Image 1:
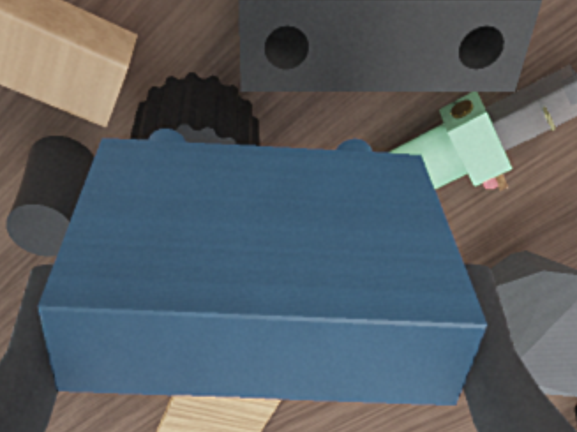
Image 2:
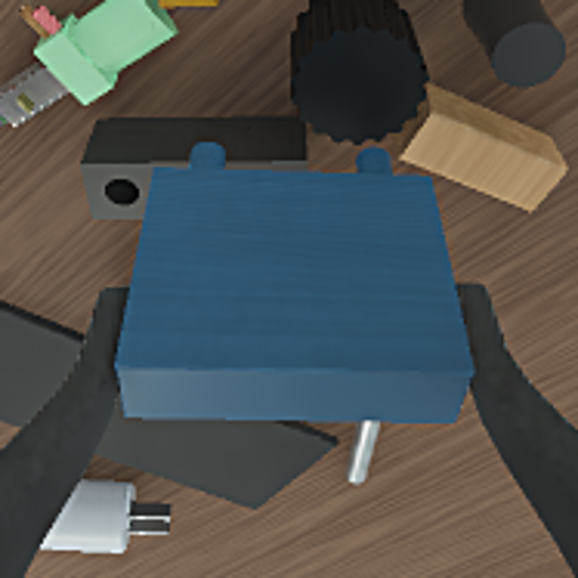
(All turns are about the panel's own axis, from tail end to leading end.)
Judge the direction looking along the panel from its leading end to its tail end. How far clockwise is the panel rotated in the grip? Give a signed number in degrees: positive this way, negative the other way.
-3
